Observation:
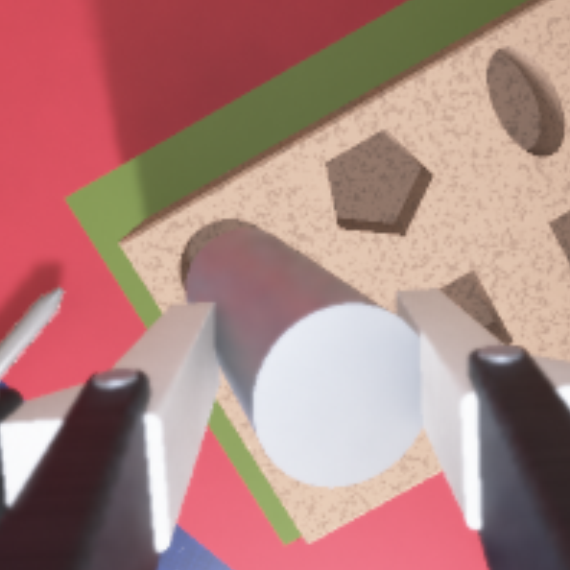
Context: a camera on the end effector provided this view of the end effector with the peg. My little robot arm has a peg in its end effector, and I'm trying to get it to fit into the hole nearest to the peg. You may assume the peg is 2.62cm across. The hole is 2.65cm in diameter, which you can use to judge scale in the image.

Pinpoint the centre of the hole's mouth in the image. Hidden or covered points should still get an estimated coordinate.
x=231, y=269
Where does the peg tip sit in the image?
x=245, y=287
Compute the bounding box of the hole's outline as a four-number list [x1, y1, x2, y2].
[179, 219, 282, 318]
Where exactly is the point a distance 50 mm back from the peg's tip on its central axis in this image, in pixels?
x=312, y=360
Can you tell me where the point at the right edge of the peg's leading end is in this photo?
x=302, y=282
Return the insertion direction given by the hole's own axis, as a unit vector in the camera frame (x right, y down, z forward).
[-0.05, -0.15, 0.99]
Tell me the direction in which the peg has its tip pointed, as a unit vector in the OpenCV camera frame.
[-0.31, -0.14, 0.94]
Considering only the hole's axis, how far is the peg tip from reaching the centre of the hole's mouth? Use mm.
Can't tell exactly from nearly end-on: probably 22 to 42 mm. A look from the side would help.
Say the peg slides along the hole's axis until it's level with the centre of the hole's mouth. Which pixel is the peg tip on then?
x=251, y=258
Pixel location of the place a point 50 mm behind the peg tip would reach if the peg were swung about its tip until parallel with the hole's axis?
x=228, y=368
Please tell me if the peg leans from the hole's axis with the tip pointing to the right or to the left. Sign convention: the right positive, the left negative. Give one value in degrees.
-15
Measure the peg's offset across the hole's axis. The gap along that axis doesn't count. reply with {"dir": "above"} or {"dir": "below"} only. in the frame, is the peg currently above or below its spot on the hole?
{"dir": "above"}
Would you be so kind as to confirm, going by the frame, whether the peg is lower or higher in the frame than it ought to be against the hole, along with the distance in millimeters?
Higher, 2.8 mm
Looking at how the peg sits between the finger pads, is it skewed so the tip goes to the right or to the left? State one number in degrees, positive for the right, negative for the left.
-16
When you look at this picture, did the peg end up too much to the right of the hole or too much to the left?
right
